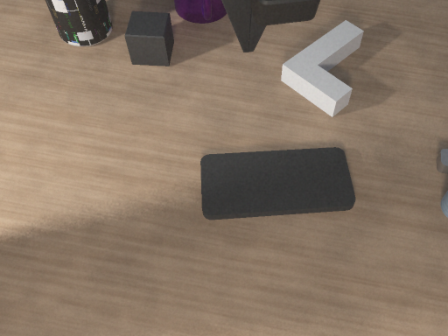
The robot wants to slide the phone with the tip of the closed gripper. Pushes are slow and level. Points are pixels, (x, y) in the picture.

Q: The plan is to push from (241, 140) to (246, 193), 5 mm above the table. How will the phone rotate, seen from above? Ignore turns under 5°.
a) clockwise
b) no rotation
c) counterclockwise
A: c

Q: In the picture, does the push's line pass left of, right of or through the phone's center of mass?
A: Left of it

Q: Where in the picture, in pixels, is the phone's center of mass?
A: (276, 181)
